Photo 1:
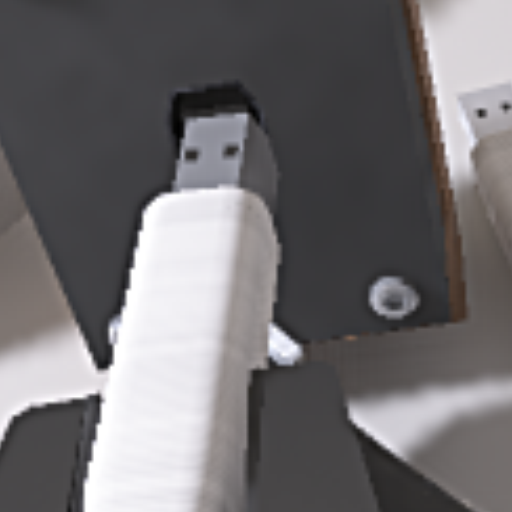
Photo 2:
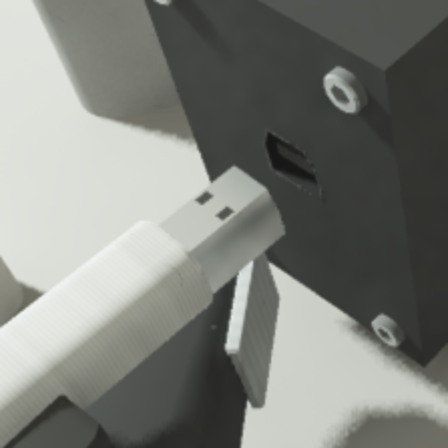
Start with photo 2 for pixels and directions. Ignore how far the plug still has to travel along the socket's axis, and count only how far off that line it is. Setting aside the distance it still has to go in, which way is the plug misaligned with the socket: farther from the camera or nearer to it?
Nearer
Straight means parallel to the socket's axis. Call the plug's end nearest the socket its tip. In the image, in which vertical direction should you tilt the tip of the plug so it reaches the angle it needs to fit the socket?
Up
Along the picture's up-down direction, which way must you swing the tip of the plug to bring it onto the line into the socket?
Upward
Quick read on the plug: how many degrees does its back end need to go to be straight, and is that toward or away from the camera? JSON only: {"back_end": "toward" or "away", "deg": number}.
{"back_end": "toward", "deg": 2}
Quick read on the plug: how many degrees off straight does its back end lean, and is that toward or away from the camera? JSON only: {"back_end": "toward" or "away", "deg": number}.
{"back_end": "away", "deg": 2}
